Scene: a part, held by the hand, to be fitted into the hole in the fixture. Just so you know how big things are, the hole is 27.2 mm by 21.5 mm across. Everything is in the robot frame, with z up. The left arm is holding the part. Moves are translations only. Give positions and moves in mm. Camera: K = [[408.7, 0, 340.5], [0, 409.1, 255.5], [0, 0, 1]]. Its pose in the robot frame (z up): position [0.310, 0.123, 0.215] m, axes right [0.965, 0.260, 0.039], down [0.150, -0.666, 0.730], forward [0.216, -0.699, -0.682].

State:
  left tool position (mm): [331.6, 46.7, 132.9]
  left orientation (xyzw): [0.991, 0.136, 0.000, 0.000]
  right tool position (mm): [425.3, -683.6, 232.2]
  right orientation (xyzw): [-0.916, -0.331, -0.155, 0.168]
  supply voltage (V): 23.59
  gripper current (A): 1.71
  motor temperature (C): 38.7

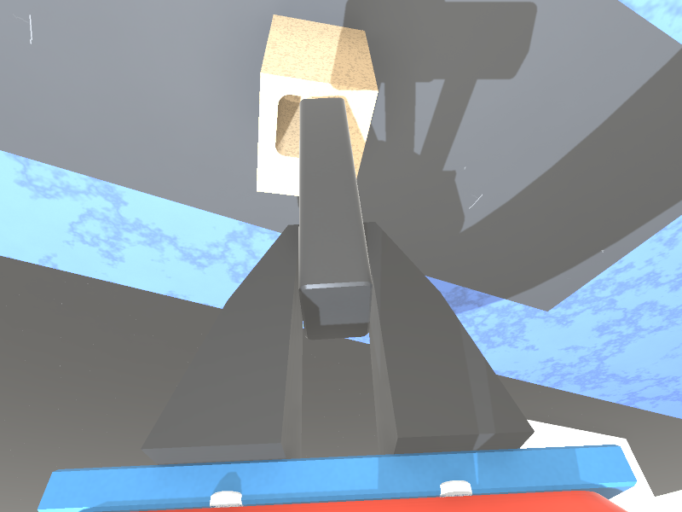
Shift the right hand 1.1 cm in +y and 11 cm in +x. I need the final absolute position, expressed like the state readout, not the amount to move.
[535.3, -672.6, 232.2]

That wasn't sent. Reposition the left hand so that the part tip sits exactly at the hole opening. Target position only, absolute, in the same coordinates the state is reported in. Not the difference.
[325.5, 38.3, 124.1]
